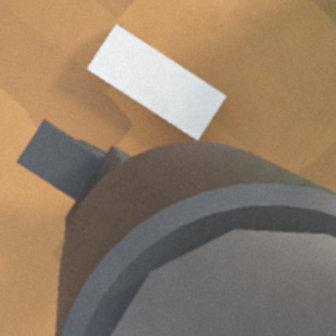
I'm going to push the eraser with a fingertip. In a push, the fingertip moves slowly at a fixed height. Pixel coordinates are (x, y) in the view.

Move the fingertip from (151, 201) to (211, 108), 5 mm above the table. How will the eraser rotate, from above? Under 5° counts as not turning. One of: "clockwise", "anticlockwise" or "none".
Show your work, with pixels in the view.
In the view, it goes mostly up.
The center of mass is at (155, 82).
The push's line passes right of the center of mass.
Pushing up, right of the center of mass, turns it counterclockwise.
Answer: anticlockwise
